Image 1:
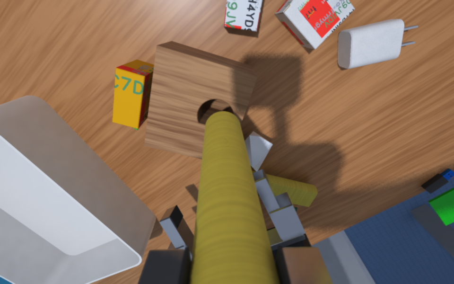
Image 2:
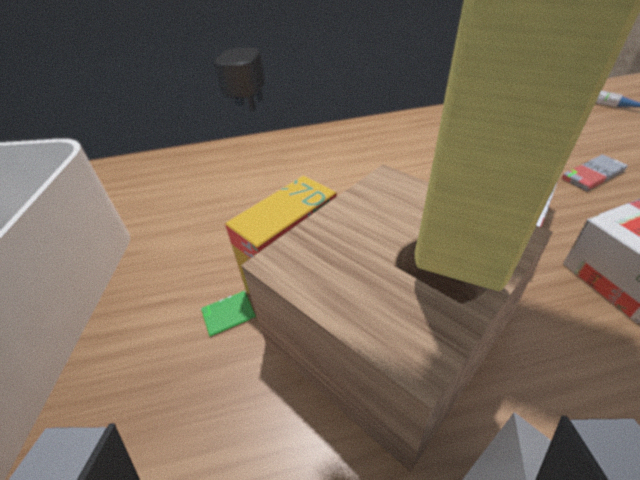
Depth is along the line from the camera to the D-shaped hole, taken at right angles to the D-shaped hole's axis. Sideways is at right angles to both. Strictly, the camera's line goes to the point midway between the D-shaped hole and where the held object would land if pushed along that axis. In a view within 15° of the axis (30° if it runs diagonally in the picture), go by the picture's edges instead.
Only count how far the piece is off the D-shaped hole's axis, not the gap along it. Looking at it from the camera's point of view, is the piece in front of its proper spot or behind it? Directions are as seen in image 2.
front

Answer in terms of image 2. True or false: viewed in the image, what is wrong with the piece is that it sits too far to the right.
True

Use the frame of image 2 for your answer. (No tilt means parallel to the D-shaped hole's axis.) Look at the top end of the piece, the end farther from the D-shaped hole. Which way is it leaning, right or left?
Right

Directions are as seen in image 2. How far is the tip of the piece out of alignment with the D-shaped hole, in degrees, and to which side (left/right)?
2 degrees, left

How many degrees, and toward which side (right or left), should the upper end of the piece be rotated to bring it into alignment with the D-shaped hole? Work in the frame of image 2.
2° to the left

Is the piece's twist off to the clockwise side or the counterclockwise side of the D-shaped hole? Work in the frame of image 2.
counterclockwise

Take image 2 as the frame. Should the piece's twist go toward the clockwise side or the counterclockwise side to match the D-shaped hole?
clockwise
